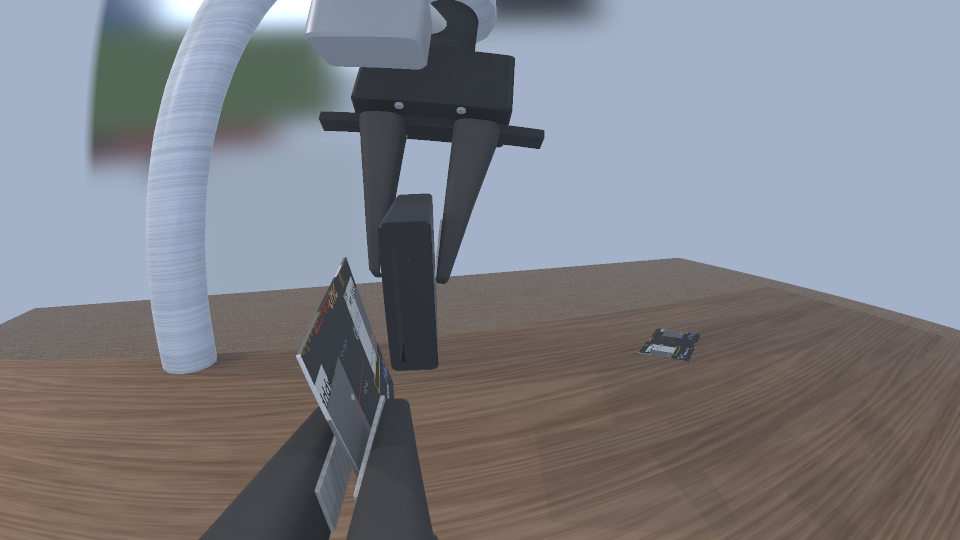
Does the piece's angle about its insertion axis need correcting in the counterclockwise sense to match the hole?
No.
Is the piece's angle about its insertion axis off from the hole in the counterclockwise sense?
Yes.
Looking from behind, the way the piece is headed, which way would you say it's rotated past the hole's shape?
Counterclockwise.
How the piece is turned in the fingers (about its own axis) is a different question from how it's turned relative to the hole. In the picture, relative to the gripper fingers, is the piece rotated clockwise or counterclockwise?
It's rotated counterclockwise.
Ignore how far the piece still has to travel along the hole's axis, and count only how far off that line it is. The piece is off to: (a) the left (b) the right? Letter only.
a
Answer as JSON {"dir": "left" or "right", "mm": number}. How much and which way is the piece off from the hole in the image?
{"dir": "left", "mm": 9.4}
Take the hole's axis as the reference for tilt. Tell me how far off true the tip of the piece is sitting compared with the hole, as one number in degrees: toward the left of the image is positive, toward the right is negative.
4°
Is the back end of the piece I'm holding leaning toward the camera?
Yes.
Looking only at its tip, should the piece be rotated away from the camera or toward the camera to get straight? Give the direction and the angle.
Toward the camera, 6°
